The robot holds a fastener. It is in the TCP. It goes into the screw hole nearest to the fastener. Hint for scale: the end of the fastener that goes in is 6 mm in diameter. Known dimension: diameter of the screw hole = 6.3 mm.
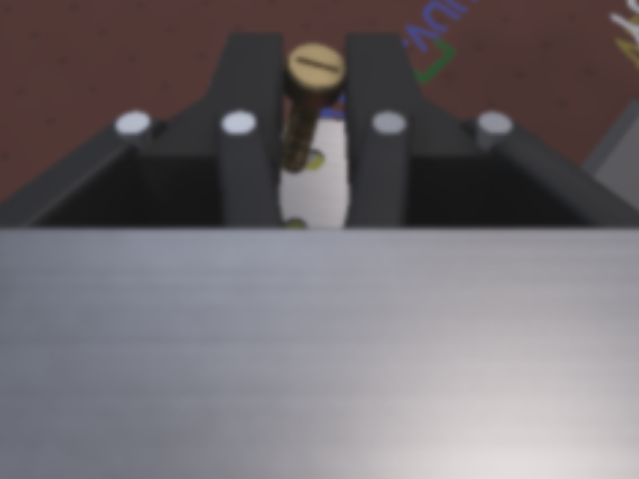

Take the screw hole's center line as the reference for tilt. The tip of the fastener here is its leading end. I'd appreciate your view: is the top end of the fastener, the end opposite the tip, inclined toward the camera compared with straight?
No
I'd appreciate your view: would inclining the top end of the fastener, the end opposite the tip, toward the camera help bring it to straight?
Yes
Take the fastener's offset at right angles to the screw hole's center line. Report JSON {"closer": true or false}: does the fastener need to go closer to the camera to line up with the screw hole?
{"closer": true}
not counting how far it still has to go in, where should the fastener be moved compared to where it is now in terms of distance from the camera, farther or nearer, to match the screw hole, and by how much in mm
nearer, 2.6 mm
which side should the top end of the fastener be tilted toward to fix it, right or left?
left
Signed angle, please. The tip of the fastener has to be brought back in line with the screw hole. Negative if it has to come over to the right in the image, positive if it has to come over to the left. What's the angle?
-11°
